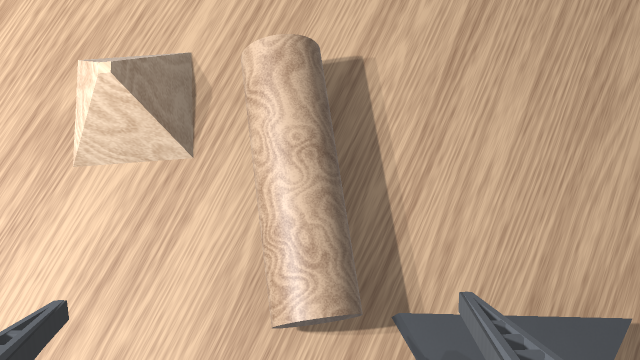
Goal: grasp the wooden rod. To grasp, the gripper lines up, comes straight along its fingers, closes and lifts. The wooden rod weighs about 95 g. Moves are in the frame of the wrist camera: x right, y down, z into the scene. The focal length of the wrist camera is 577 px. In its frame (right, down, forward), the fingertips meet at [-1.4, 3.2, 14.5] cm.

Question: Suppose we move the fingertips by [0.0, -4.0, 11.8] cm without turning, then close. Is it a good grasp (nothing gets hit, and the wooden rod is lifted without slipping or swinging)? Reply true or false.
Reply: true

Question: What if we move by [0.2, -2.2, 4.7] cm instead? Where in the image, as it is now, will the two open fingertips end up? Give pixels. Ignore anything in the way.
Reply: [135, 212] and [431, 207]
